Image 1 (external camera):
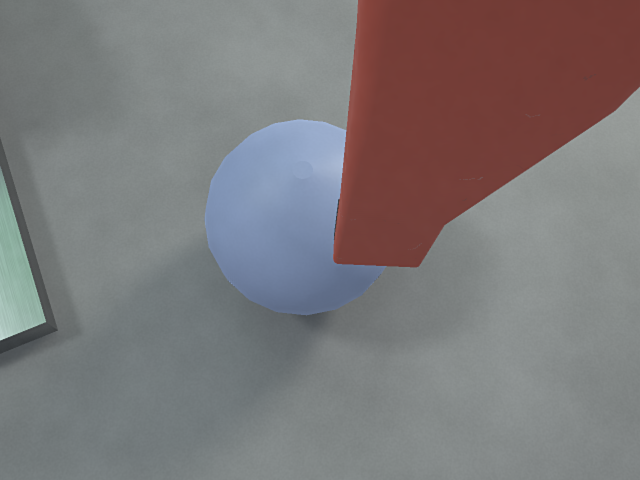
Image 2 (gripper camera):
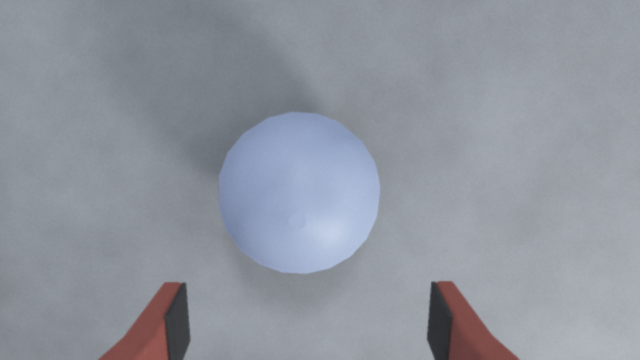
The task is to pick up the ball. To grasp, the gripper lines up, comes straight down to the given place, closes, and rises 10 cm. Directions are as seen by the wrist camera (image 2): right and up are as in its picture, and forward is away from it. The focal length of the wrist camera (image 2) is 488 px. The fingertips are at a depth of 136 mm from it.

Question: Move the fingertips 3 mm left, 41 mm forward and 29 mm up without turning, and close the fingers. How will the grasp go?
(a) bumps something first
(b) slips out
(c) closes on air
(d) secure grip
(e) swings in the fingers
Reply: d
